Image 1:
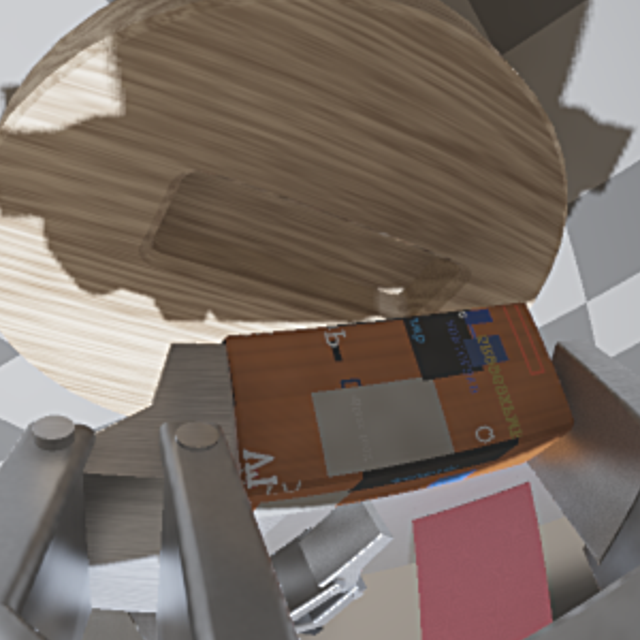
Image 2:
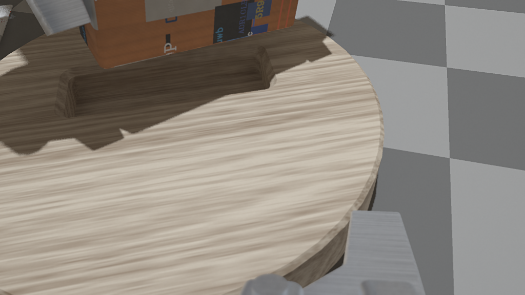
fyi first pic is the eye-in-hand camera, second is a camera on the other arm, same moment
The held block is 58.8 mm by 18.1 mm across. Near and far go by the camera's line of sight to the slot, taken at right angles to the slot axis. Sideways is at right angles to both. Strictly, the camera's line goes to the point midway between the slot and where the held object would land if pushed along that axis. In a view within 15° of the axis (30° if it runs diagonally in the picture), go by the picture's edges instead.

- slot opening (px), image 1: [319, 266]
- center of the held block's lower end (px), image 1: [377, 343]
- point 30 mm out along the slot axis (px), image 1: [343, 412]
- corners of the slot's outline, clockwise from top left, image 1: [187, 175], [467, 274], [406, 331], [146, 257]
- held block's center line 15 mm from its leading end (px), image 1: [400, 421]
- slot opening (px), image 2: [167, 77]
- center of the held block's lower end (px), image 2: [194, 30]
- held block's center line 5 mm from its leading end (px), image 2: [194, 14]
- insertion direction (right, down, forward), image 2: [0.02, 0.69, 0.72]
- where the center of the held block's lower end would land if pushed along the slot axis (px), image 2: [200, 72]
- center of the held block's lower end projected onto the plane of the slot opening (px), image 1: [363, 279]
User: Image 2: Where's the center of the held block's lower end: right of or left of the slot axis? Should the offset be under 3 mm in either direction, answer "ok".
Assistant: right
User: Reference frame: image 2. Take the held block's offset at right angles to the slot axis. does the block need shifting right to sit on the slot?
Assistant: no
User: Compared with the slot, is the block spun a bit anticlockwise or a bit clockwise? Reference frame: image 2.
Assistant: anticlockwise
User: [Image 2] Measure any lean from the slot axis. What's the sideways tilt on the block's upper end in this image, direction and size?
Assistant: Right, 8.4°
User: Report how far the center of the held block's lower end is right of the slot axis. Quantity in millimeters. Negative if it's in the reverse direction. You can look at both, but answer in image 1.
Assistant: 7.7
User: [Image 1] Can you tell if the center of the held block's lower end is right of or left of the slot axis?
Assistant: right
